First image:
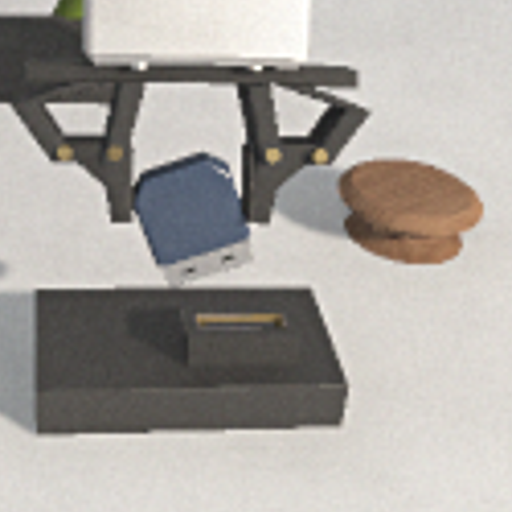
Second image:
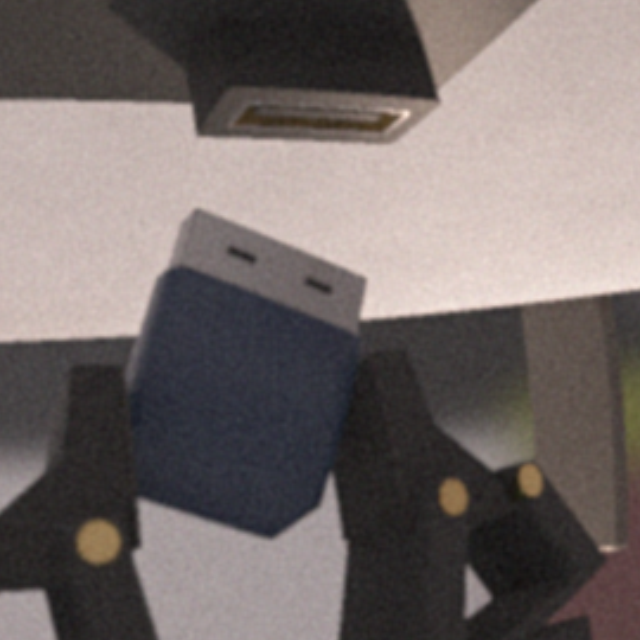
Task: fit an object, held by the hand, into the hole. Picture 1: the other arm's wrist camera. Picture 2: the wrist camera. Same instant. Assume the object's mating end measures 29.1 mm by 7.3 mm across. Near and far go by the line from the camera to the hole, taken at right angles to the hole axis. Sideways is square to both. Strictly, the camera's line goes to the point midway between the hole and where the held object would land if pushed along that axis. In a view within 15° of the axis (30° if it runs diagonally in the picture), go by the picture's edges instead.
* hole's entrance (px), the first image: (241, 321)
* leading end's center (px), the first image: (211, 268)
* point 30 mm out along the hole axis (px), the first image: (249, 245)
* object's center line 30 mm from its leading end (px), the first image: (183, 192)
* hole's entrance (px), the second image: (321, 118)
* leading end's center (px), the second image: (276, 249)
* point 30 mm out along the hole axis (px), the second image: (351, 306)
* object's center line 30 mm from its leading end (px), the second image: (222, 450)
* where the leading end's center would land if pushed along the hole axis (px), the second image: (255, 116)
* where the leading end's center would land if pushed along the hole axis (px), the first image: (206, 322)
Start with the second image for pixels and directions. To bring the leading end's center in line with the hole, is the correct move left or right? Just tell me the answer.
right
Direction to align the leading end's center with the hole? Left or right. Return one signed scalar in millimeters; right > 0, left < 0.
10.5
